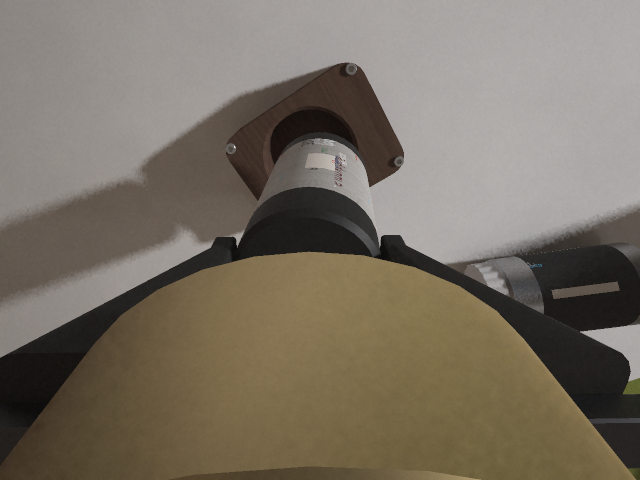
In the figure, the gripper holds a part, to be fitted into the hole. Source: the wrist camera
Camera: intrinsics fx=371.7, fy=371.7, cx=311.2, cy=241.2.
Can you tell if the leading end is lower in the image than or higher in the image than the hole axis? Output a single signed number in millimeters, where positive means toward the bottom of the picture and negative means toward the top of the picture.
6
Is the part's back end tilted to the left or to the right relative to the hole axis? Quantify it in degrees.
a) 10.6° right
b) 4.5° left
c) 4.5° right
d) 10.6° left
b
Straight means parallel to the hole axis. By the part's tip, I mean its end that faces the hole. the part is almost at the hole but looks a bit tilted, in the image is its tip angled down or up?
its tip is angled up.
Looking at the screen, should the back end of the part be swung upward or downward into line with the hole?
upward
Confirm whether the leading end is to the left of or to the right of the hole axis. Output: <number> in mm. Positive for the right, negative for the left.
5
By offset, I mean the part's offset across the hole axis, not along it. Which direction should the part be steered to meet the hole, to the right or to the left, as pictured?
It should be steered to the left.
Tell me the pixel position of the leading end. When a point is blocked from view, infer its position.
(320,177)
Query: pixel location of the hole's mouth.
(310,156)
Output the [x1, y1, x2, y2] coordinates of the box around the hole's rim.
[266, 109, 355, 198]
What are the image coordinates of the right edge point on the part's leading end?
(362,178)
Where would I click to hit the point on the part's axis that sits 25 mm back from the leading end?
(318,195)
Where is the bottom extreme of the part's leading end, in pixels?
(320,215)
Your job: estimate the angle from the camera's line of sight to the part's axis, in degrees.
20.6
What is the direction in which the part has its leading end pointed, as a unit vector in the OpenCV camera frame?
[0.07, -0.50, 0.86]
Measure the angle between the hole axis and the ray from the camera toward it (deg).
12.2
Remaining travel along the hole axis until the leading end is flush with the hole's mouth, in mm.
Can't tell exactly from nearly end-on: probably 8 to 32 mm. A look from the side would help.
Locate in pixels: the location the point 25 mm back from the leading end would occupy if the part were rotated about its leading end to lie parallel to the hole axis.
(322,191)
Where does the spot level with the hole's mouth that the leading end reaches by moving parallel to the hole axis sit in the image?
(319,166)
